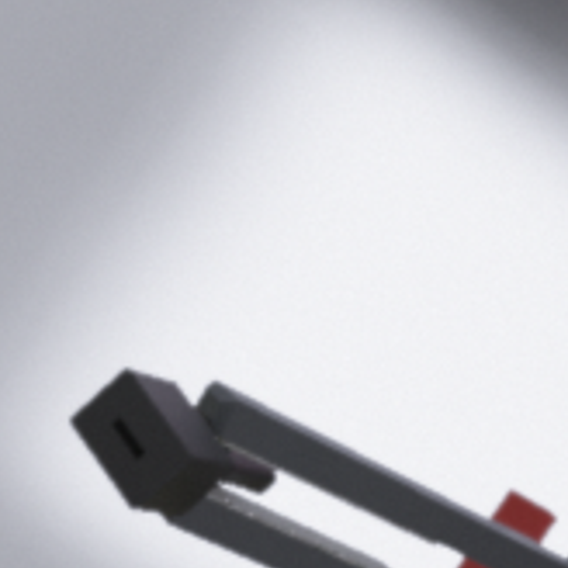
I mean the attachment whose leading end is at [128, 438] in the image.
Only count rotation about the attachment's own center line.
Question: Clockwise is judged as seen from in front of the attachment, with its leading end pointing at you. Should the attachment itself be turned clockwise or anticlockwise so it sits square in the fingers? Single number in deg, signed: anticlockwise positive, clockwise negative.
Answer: 19.5

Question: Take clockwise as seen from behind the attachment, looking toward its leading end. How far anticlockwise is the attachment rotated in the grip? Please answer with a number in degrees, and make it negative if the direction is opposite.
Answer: 19.5
